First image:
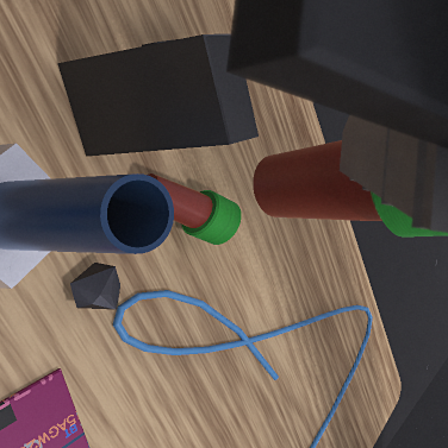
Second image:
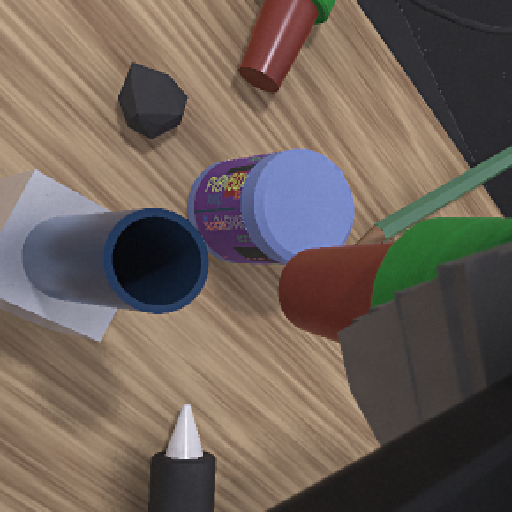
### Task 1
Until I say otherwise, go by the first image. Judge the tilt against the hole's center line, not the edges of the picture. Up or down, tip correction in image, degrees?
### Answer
Up 2°
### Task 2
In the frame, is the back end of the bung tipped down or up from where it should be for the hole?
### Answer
up
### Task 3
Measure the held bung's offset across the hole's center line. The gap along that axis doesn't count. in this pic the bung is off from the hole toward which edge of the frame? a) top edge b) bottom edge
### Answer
a
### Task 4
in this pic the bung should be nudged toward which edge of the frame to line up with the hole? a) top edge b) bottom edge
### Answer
b
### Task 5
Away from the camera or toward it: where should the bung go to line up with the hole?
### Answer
Away from it
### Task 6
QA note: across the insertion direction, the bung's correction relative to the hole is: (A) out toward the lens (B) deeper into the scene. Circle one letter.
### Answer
B
